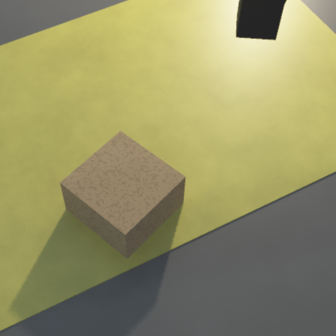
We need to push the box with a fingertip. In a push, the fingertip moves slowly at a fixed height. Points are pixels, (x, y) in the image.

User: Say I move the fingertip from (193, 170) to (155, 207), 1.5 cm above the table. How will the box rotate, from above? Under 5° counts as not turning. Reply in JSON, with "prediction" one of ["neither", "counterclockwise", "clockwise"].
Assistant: {"prediction": "clockwise"}
